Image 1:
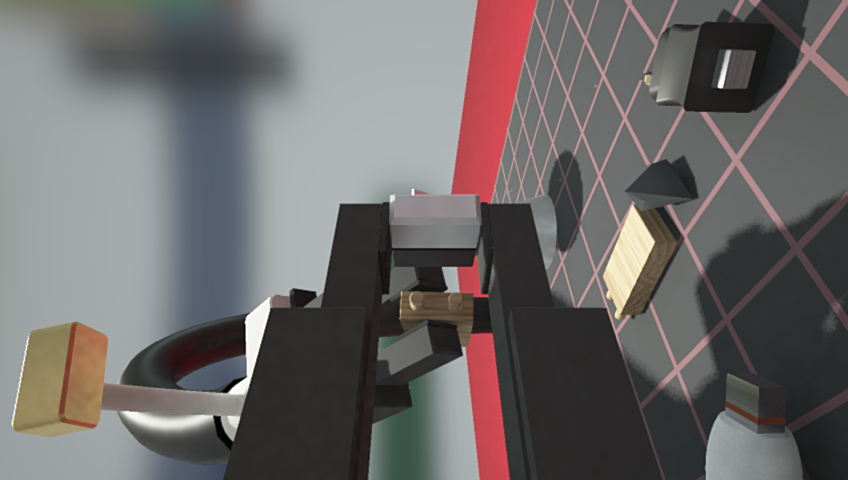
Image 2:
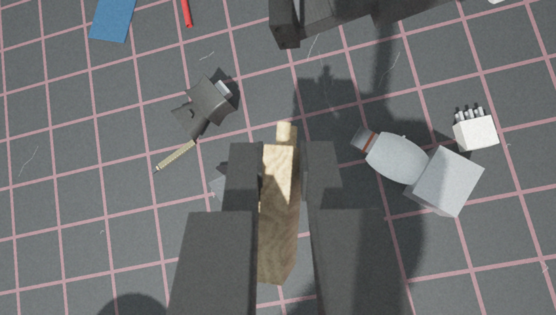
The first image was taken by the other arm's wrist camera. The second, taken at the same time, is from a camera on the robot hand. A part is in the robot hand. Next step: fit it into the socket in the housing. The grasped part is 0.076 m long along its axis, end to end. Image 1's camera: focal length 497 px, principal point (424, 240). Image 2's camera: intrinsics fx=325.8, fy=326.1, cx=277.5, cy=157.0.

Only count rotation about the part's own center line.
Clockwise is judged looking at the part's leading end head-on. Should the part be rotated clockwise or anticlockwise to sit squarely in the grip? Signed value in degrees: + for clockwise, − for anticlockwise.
-14

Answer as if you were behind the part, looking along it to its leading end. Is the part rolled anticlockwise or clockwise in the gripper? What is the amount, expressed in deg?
Anticlockwise, 14 degrees
